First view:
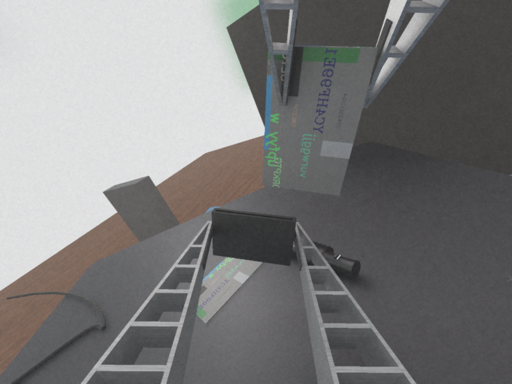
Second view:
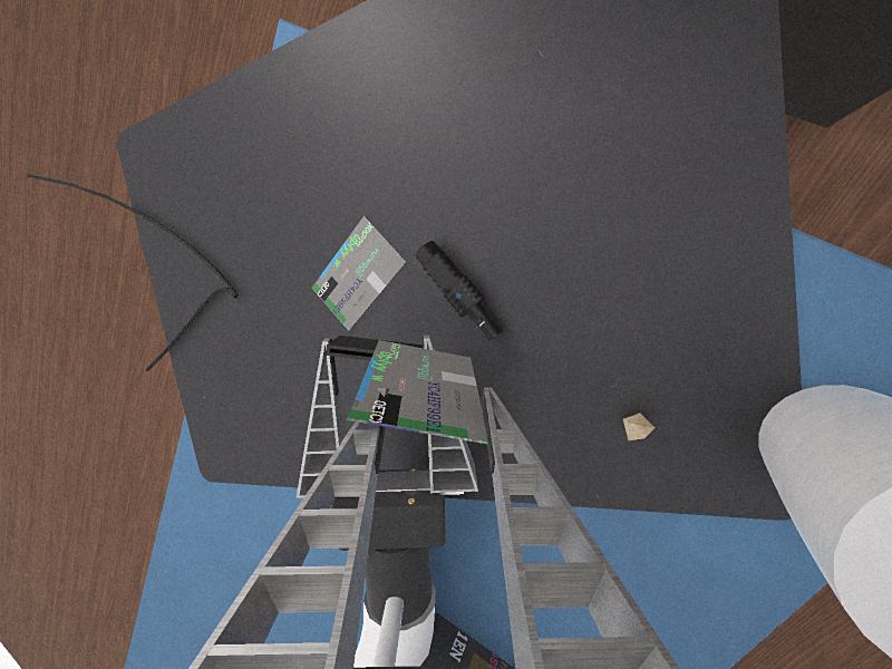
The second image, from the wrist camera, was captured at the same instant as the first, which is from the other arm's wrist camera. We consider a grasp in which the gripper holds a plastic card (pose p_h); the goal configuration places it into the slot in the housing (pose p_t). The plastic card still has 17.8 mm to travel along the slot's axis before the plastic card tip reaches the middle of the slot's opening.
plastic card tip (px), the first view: [299, 190]
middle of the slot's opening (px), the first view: [253, 214]
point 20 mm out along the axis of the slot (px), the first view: [255, 188]
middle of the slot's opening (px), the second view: [374, 355]
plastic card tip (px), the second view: [425, 349]
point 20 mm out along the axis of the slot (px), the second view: [370, 362]
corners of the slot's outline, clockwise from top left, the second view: [329, 348], [419, 358], [418, 362], [329, 352]
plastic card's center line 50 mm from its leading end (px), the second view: [422, 388]
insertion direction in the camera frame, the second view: [-0.05, -0.15, 0.99]
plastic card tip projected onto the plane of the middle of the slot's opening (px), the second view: [425, 344]
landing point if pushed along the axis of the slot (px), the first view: [296, 212]
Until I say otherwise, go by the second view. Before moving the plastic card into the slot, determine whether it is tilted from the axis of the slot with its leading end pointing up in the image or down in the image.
up
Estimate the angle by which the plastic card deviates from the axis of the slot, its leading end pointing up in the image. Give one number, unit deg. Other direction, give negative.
+10
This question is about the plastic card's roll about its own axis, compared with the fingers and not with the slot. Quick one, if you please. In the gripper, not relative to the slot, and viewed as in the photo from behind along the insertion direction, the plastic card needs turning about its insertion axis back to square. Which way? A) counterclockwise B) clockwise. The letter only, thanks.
A
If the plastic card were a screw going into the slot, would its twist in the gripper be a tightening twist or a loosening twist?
It would be a tightening twist of 11 degrees.
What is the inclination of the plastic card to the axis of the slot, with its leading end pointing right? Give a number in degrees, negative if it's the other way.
+1
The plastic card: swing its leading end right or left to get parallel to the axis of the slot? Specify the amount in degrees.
left, 1 degree
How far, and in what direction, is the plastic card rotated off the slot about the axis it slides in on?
4 degrees clockwise
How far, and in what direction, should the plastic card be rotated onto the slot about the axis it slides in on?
4 degrees counterclockwise
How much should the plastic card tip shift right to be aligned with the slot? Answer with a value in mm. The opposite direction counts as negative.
-31
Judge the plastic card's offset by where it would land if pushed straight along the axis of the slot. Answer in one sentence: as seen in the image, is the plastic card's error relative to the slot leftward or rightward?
Its error is rightward.
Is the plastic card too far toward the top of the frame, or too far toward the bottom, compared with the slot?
Too far toward the top
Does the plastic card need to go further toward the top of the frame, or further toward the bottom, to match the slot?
Further toward the bottom
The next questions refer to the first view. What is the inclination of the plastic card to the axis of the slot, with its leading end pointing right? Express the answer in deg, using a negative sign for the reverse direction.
0
